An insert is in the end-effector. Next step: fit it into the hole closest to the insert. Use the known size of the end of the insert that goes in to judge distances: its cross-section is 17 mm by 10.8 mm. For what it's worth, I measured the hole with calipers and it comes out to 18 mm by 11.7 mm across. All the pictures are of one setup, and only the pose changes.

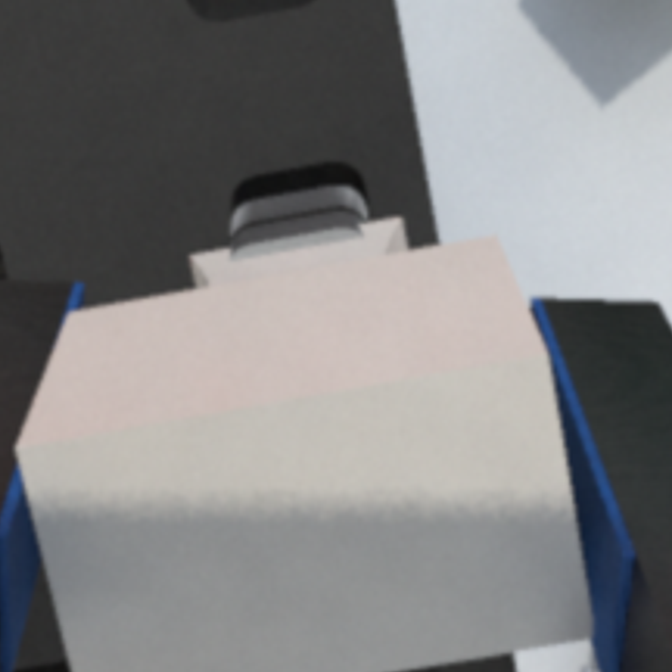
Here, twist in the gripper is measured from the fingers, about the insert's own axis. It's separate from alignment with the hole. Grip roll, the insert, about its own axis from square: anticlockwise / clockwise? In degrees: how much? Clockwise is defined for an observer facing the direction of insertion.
13 deg anticlockwise
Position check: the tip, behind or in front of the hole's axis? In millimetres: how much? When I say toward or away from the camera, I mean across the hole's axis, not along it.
0.3 mm in front
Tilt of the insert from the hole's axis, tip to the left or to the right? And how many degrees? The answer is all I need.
0 deg

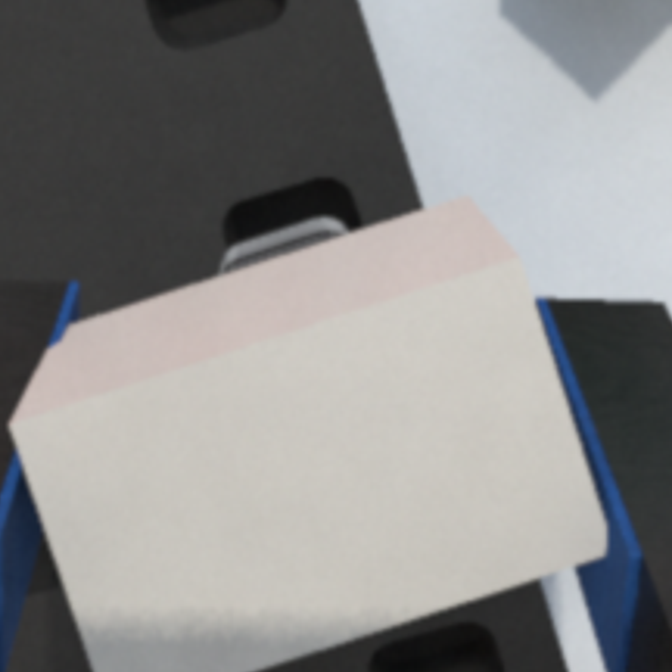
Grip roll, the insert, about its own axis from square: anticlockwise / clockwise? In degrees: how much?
20 deg anticlockwise
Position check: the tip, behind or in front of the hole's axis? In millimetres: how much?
2.7 mm behind
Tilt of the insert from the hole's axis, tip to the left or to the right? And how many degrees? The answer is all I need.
2 deg left

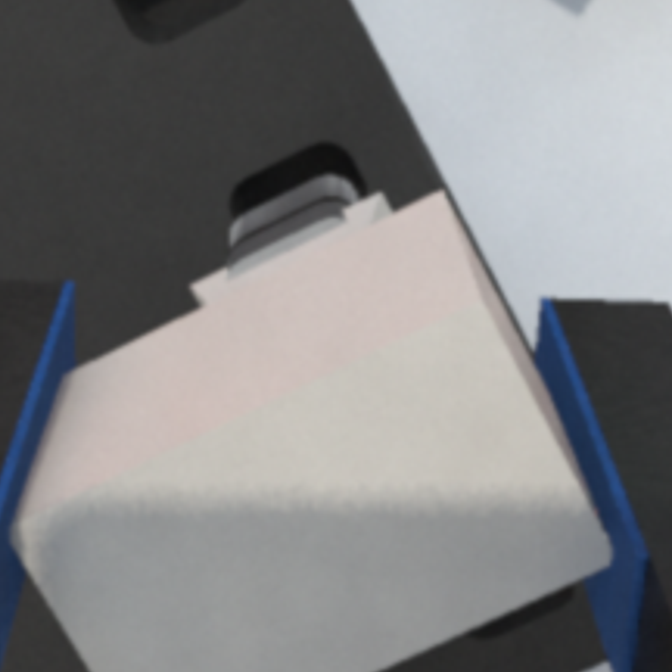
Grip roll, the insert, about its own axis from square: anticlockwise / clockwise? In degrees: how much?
29 deg anticlockwise
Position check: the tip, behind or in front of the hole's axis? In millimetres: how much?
0.4 mm behind
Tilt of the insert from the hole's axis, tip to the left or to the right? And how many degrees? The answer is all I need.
0 deg

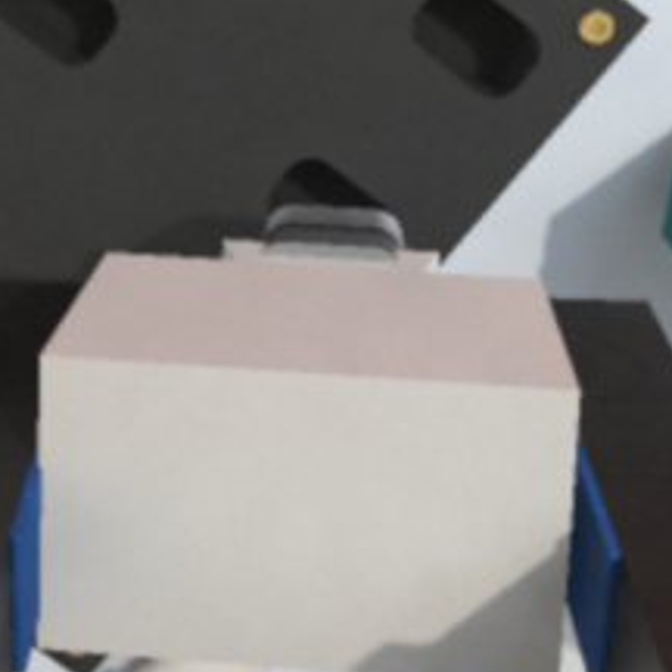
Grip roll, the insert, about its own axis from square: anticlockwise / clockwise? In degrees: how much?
0 deg
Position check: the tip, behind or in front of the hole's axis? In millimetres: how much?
3.8 mm in front
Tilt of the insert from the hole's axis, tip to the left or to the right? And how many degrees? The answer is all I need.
4 deg right

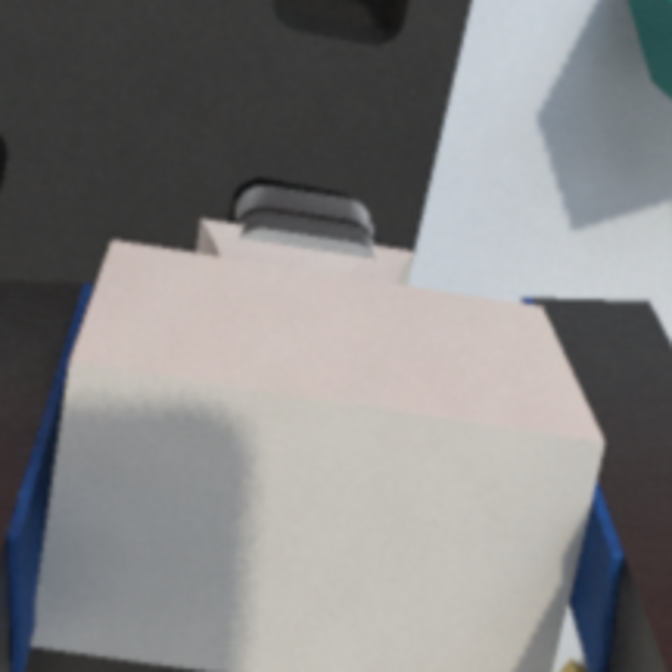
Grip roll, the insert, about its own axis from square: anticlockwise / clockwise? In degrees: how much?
7 deg clockwise
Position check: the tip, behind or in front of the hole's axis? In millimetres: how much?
4.9 mm in front
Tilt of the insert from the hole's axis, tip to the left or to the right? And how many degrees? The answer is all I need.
0 deg

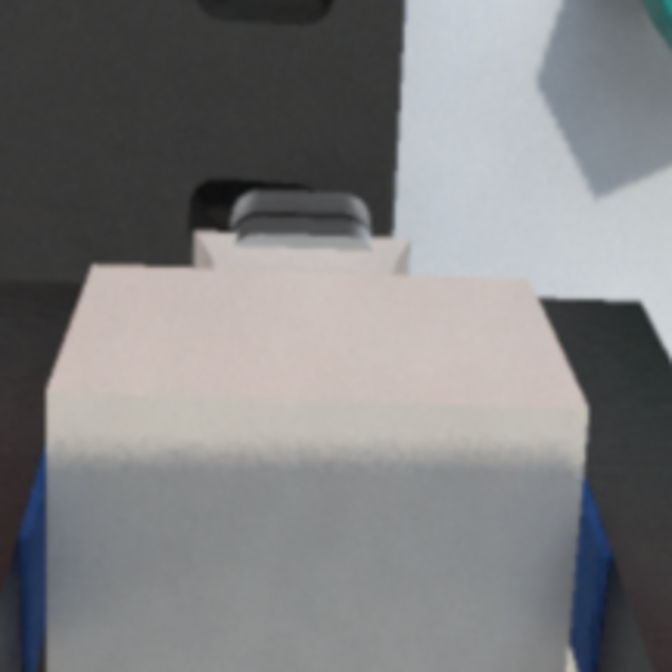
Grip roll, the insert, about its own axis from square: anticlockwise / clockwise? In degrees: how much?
0 deg
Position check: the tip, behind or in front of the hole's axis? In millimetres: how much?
3.7 mm in front
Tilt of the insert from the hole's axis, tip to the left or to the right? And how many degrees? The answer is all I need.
7 deg left

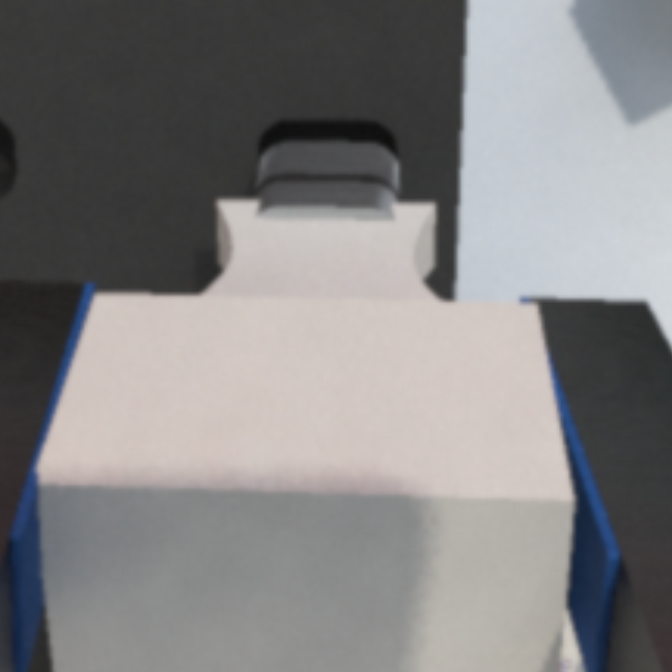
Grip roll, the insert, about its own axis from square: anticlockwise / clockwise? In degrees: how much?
3 deg anticlockwise
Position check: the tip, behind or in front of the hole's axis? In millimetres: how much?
0.2 mm in front
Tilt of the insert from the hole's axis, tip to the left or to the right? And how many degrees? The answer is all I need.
5 deg right

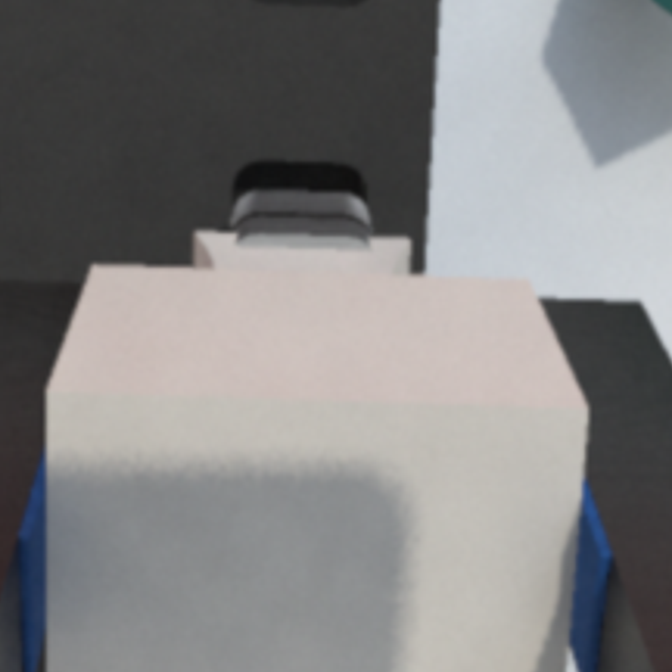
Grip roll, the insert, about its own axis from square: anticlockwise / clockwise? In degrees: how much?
0 deg
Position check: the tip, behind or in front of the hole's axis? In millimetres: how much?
0.0 mm
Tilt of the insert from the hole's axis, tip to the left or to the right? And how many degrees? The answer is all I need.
0 deg
